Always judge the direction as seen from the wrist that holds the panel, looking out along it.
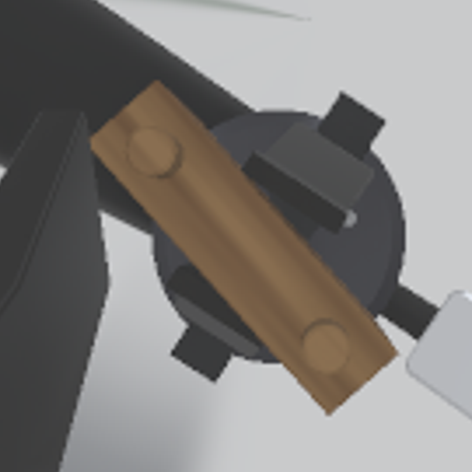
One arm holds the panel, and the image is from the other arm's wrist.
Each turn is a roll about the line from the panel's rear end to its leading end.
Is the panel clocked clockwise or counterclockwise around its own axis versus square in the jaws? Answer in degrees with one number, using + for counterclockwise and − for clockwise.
+15

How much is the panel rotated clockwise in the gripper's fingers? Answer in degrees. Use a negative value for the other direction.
-15

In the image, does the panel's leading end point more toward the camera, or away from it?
Toward
